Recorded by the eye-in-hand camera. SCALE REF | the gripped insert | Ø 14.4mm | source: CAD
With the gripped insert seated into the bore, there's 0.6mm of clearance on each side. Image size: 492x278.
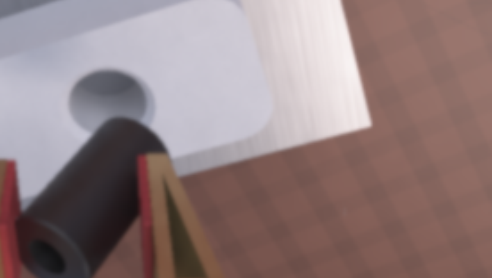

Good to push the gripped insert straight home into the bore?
Not yet. Swing the gripped insert's back end 31° right and 5° toward the camera, pivoting on its leading end. Shift the gripped insert 4.4 mm left and 4.6 mm away from the camera. Then slide it straight in.
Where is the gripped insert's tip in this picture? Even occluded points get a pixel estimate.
(133, 151)
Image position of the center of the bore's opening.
(107, 108)
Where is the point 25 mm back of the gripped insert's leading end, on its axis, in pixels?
(53, 249)
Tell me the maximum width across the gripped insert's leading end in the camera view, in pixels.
85 px
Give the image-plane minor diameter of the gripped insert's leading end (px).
54 px
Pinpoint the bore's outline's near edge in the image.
(105, 74)
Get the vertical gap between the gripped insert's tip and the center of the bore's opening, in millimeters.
20.7 mm
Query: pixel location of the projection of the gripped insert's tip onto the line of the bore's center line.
(109, 174)
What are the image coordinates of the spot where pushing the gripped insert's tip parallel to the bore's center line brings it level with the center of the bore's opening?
(129, 87)
